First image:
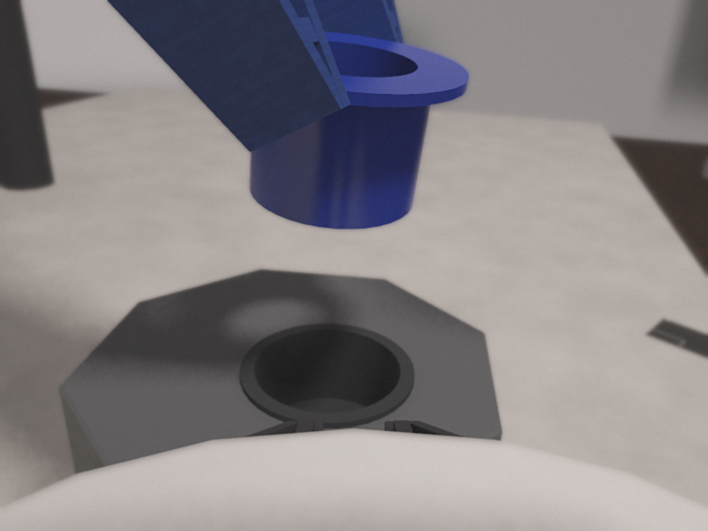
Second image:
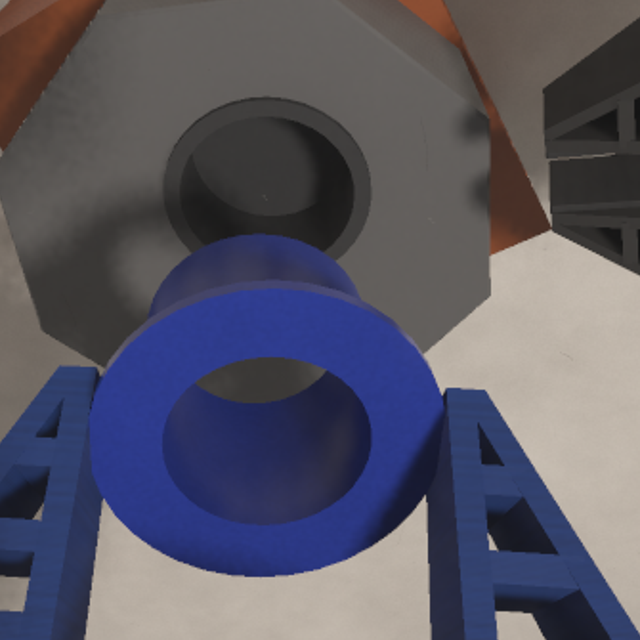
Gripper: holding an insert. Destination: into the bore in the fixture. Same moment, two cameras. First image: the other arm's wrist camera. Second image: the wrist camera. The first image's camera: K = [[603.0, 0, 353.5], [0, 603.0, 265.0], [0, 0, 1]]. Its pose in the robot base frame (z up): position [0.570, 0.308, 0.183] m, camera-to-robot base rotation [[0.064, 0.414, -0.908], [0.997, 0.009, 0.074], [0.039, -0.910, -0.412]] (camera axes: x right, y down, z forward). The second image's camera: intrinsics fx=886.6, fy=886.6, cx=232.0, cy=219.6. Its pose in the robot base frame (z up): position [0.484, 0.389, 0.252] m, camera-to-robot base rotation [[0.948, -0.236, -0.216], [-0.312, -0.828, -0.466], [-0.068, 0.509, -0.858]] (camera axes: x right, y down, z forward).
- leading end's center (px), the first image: (332, 190)
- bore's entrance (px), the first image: (327, 366)
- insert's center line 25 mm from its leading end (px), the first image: (345, 62)
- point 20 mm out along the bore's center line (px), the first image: (329, 288)
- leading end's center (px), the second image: (256, 332)
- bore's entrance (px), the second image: (266, 196)
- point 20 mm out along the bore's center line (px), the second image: (262, 253)
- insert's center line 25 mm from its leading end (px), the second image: (266, 440)
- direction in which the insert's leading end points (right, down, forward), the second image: [-0.03, -0.42, 0.91]
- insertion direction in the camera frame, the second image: [0.07, -0.51, 0.86]
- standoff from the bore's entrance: 41.8 mm
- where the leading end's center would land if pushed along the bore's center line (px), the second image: (266, 196)
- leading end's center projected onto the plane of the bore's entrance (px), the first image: (327, 366)

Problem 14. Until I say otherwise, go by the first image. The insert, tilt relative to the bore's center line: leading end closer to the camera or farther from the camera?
farther

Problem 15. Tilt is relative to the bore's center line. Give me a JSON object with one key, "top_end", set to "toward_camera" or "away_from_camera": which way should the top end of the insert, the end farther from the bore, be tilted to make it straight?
{"top_end": "away_from_camera"}

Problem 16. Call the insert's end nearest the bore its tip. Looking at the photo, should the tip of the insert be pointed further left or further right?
It should be pointed further right.

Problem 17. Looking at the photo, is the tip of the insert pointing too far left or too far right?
It's pointing too far left.

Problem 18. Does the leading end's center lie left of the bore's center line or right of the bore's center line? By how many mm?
0.0 mm

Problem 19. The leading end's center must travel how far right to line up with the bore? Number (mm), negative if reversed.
0.0
